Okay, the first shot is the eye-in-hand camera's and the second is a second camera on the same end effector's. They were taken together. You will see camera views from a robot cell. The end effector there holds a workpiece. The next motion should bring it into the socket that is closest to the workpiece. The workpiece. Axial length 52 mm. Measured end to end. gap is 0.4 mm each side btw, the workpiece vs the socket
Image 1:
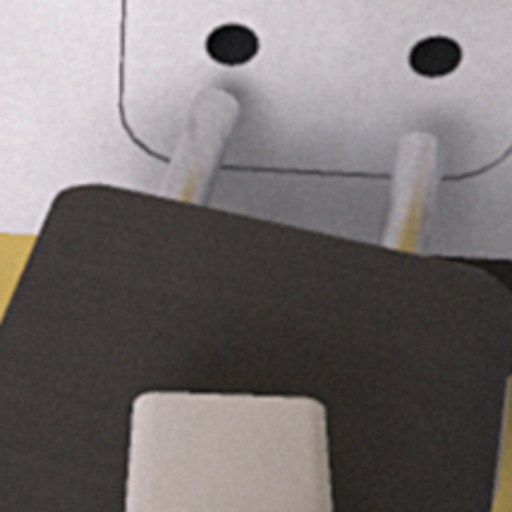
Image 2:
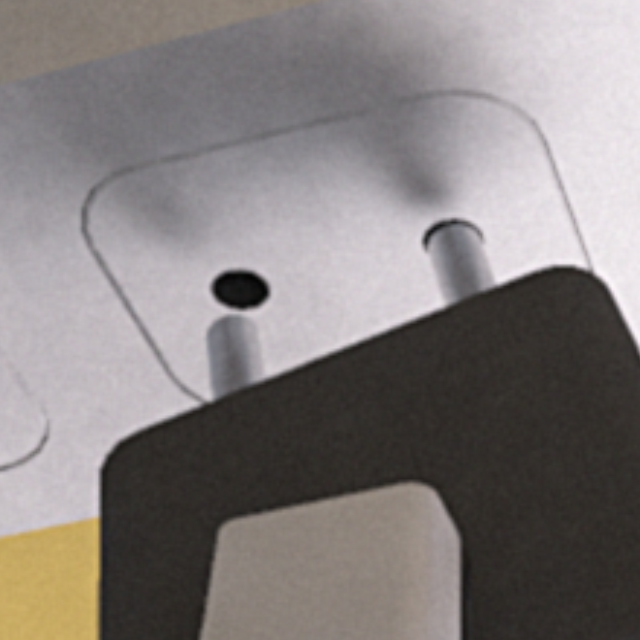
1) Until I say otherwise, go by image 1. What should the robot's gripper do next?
Swing the workpiece's rear end 14° to the right and 5° nearer to the camera, pivoting on its tip. Shift the workpiece 1.9 mm to the right and 3.2 mm nearer to the camera. Then guide it straight in.
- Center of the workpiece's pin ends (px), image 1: (319, 122)
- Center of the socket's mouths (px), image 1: (334, 51)
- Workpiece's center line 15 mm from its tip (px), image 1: (283, 253)
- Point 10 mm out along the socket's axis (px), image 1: (340, 122)
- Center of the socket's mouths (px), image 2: (345, 265)
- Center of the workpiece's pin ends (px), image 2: (343, 288)
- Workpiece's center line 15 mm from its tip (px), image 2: (369, 404)
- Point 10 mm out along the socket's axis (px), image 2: (340, 355)
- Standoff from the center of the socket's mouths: 6.2 mm
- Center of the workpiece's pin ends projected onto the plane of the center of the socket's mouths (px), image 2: (346, 234)
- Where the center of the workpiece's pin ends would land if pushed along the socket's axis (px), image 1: (315, 78)
